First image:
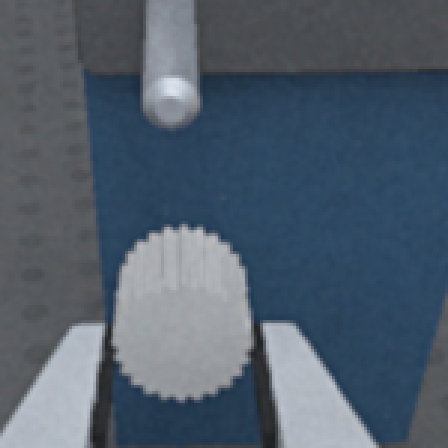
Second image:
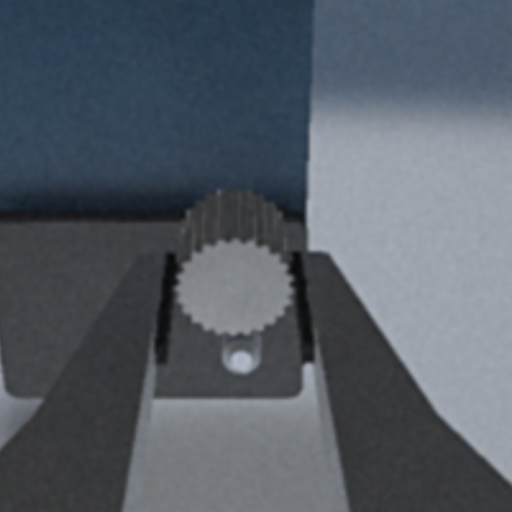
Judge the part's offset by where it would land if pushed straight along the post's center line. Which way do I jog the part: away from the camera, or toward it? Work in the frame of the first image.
toward
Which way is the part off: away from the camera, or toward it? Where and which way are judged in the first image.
away
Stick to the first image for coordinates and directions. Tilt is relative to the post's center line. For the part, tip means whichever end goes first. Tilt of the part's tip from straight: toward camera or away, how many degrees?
Away, 10.2°
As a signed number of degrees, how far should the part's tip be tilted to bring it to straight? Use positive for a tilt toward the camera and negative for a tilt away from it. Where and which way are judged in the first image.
+10.2°
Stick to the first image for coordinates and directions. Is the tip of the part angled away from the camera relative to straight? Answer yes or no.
yes
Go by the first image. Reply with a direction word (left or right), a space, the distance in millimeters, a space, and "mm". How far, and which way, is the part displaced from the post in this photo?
right 1.2 mm
